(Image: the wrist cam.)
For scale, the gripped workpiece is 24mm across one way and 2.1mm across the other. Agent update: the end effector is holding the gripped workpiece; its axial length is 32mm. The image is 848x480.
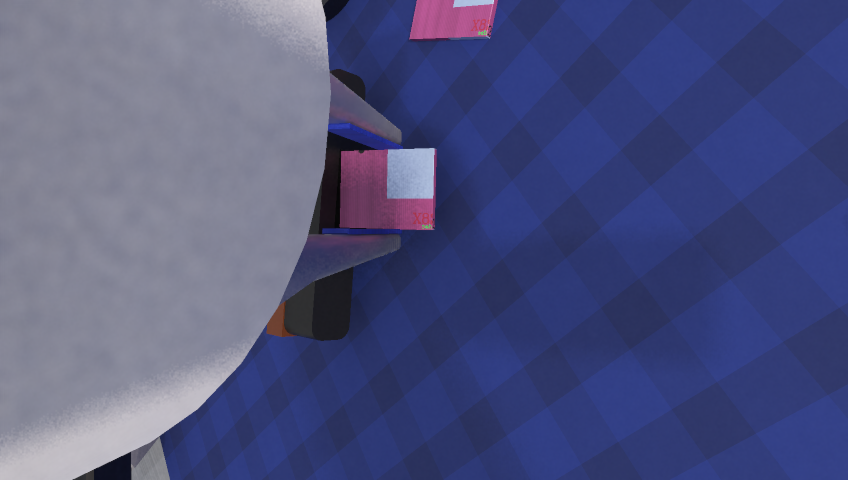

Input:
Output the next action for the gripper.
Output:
Swing the gripped workpiece's back end 3° toward the top of the picture and 17° nearer to the camera, pivoting on its leading end. Twist it 5° clockwise, as seen from its back end. Then slide it straight in.
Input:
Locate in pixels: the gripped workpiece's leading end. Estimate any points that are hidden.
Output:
(341, 189)
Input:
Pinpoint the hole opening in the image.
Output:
(340, 189)
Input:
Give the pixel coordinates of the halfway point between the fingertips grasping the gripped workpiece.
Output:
(392, 190)
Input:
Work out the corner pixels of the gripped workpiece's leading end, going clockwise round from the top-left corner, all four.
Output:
(340, 151), (344, 152), (342, 227), (339, 227)
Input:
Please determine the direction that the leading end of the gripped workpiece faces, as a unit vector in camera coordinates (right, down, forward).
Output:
[-0.91, -0.04, 0.41]
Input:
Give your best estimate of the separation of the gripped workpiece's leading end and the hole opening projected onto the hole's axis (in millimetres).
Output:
1
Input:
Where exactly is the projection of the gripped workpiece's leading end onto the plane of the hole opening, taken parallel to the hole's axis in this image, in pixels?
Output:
(340, 189)
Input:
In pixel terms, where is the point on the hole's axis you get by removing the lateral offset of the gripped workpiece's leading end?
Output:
(342, 189)
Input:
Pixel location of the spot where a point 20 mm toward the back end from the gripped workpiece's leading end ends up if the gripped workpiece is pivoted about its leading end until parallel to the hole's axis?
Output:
(386, 187)
